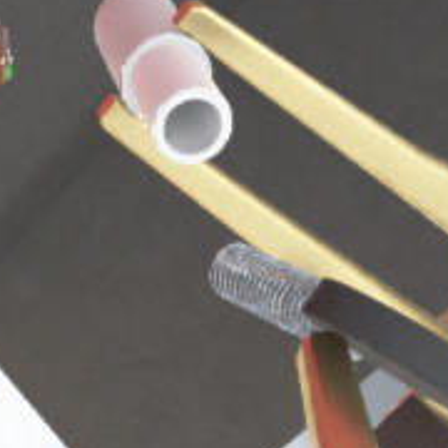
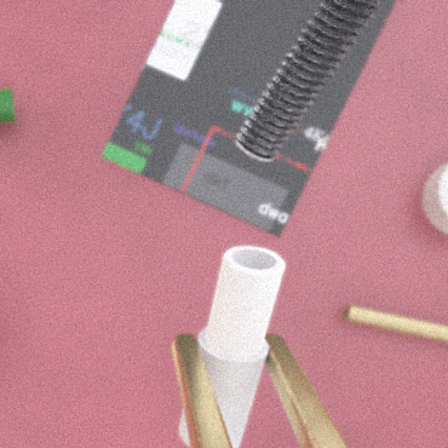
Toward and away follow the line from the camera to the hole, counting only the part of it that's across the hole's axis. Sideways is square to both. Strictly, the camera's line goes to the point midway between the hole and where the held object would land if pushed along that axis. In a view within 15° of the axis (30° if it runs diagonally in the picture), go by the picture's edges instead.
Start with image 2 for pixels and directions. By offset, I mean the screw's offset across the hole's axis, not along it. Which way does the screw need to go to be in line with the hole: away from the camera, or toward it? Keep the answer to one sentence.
It needs to go away from the camera.

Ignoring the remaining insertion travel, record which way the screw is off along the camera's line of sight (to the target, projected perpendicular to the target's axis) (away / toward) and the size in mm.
Toward, 10.1 mm

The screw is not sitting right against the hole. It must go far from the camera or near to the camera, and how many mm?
Far from the camera, by 10.1 mm.

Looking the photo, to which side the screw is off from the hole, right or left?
Left

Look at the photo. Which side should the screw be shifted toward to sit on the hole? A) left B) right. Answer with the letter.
B

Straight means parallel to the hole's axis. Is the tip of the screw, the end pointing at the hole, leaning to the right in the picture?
No

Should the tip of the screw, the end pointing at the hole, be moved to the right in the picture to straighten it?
Yes
